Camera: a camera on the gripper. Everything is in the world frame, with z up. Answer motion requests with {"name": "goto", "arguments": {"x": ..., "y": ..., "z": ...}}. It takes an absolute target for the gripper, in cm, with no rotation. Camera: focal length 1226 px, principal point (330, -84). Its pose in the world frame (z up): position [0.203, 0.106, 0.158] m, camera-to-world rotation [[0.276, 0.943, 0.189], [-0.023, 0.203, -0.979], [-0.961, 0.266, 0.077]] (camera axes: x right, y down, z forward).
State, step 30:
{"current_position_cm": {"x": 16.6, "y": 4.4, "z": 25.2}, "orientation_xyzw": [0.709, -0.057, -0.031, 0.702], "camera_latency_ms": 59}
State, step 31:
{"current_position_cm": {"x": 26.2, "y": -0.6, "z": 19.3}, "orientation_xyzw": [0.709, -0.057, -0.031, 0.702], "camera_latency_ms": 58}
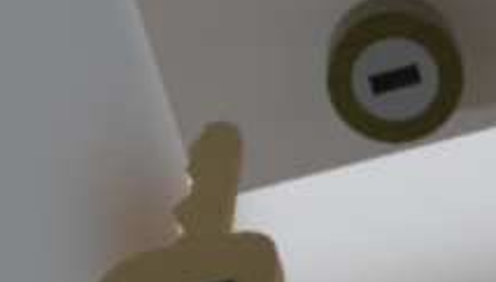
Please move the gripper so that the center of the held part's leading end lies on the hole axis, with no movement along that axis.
{"name": "goto", "arguments": {"x": 26.9, "y": -0.6, "z": 17.0}}
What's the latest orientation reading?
[0.709, -0.057, -0.031, 0.702]
